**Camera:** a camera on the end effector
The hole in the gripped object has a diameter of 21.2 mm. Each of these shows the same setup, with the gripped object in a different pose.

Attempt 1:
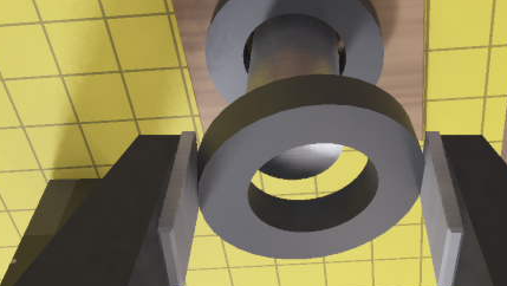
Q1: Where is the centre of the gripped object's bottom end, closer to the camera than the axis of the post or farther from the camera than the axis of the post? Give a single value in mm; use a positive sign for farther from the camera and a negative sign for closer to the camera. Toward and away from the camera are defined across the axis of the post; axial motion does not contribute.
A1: 0.4
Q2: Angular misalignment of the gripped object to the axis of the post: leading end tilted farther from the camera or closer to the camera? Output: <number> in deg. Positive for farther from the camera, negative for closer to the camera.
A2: -5
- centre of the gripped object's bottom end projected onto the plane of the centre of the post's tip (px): (307, 144)
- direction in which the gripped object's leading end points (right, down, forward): [-0.14, -0.65, 0.74]

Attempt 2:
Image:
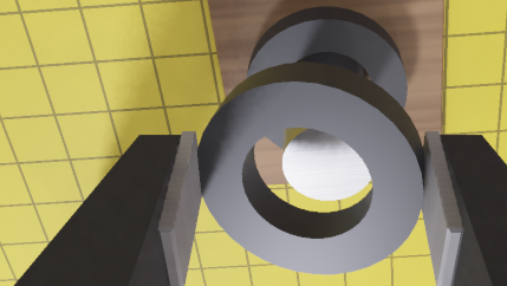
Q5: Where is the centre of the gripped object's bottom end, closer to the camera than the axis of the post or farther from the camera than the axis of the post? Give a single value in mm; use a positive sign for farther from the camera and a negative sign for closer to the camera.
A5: -9.5
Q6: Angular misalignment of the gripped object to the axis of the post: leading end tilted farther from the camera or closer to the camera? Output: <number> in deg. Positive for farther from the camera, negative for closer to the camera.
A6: 3
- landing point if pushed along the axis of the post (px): (314, 122)
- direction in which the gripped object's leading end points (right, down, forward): [0.20, -0.46, 0.86]

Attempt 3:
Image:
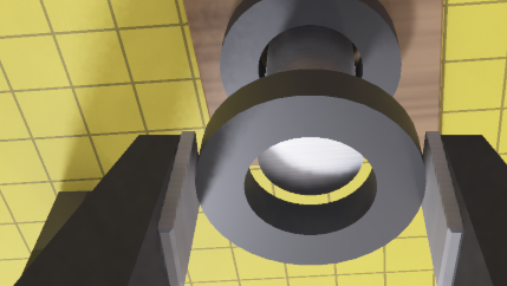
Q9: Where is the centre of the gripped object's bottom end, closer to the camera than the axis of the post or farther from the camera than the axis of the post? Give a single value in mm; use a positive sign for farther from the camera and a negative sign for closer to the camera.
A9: 0.0
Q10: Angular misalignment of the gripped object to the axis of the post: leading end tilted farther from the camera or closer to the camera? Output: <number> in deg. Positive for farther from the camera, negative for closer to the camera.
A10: 0
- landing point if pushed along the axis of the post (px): (310, 157)
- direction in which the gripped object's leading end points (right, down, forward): [0.00, -0.59, 0.81]
